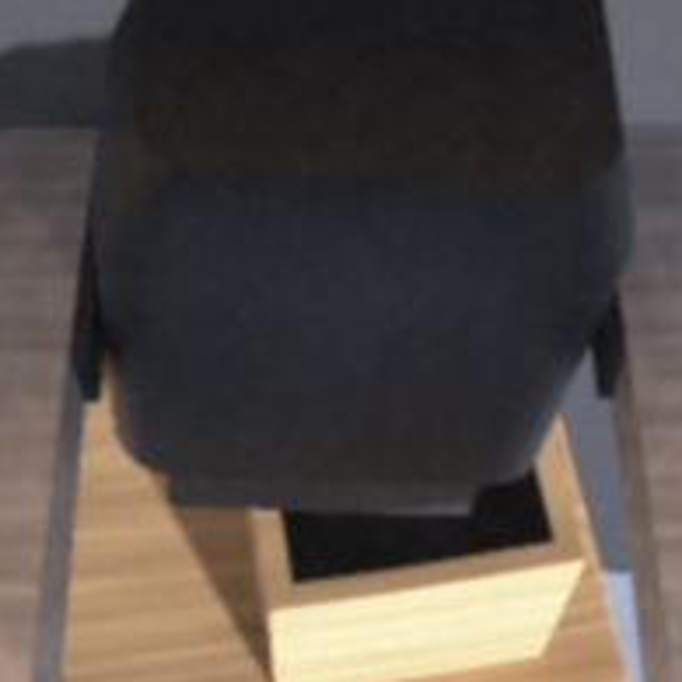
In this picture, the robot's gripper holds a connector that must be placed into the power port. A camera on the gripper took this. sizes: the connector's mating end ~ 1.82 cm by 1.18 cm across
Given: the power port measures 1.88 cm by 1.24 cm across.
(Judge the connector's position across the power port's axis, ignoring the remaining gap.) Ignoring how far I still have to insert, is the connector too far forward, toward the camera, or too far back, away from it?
It's too far forward.
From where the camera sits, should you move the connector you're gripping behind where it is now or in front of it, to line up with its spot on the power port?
Behind
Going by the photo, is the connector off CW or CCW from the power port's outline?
It's off 9.3° CW.
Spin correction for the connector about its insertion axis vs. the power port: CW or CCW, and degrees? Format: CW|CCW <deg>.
CCW 9.3
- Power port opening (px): x=408, y=485
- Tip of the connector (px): x=318, y=426
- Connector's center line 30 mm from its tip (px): x=363, y=149
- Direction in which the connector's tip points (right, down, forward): [-0.09, 0.64, 0.76]
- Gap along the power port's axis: 1.36 cm
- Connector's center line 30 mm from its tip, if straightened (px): x=323, y=147
